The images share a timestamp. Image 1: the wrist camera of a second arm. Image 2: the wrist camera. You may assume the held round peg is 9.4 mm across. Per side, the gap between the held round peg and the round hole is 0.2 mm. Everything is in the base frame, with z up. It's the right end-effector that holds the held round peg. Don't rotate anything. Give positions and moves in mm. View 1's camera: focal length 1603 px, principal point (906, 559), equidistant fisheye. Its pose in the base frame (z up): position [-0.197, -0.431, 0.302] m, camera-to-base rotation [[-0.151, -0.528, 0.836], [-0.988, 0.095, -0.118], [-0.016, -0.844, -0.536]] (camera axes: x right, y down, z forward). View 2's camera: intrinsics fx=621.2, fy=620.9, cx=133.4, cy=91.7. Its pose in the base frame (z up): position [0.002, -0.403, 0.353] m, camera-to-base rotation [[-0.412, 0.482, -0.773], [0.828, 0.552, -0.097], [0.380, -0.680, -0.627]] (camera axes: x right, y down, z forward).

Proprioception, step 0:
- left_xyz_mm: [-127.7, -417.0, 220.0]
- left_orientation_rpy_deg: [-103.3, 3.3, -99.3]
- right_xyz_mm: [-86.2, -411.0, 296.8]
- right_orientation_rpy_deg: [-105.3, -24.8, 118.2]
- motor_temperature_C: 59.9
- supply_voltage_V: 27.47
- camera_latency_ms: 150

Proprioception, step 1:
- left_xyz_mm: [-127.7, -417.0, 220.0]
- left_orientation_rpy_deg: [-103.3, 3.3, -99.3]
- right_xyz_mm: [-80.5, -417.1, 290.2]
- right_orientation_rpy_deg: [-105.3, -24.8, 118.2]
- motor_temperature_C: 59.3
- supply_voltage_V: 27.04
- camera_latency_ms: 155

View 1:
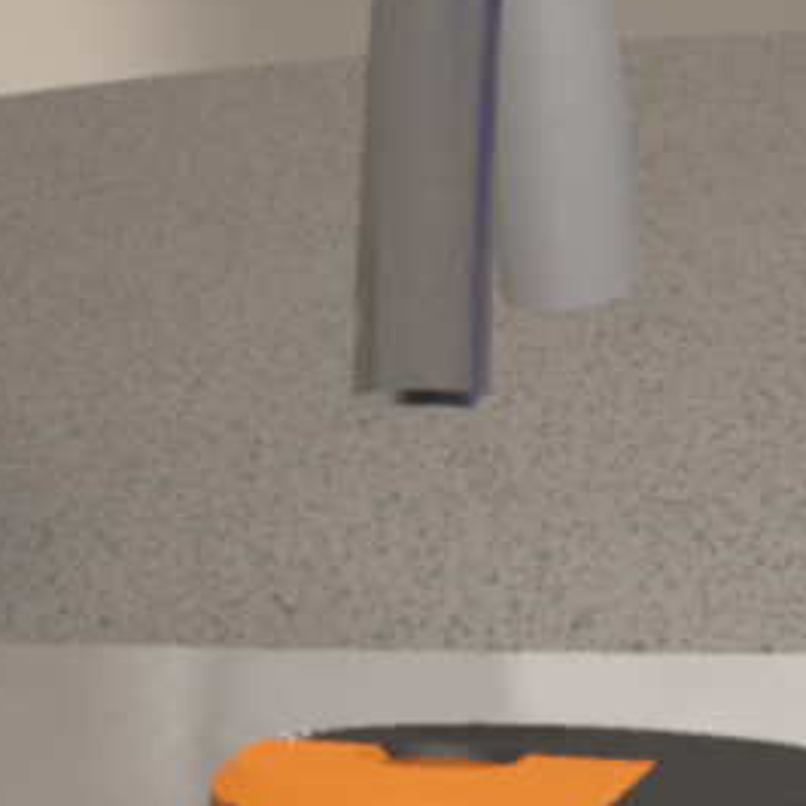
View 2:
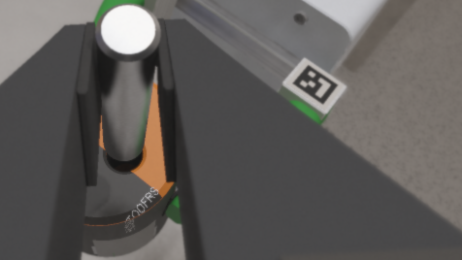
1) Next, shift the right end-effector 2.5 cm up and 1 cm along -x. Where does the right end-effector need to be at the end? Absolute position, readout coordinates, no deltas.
[-90.5, -417.1, 315.2]

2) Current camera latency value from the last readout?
155 ms
